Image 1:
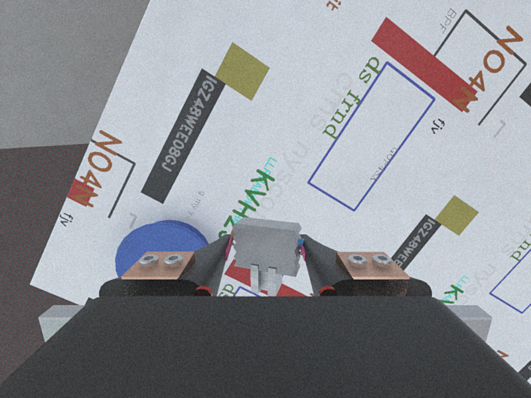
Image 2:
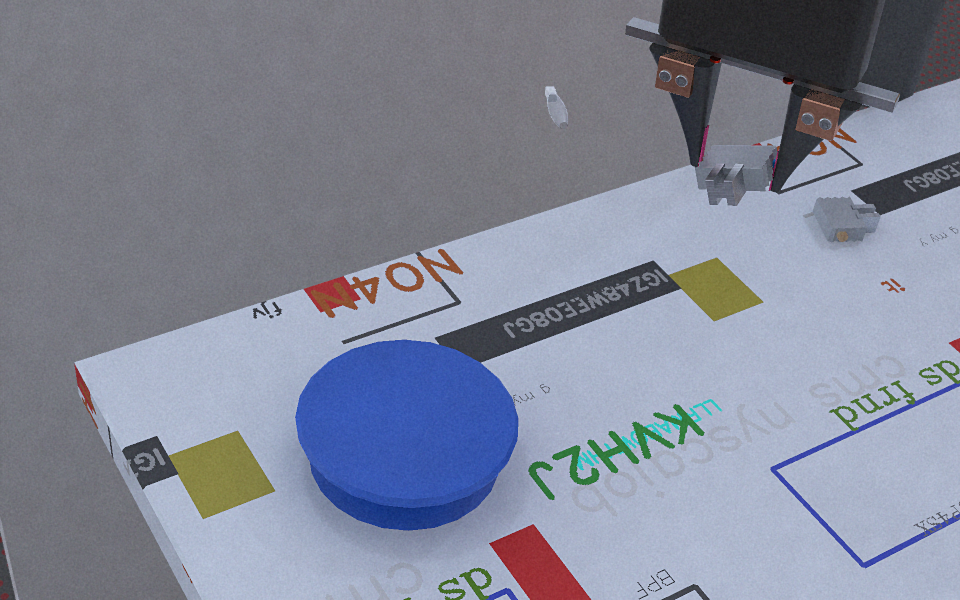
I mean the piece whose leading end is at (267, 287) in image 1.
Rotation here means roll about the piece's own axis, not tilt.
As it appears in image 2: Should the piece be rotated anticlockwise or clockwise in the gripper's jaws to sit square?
Clockwise
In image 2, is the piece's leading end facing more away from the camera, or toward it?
Toward
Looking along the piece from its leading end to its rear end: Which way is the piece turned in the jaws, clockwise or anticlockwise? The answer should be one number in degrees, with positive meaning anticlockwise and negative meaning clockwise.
19
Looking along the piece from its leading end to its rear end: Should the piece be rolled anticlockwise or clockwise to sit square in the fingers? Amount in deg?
19 degrees clockwise
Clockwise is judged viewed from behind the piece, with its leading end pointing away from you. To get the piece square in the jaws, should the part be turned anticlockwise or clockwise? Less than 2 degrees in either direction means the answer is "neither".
Anticlockwise
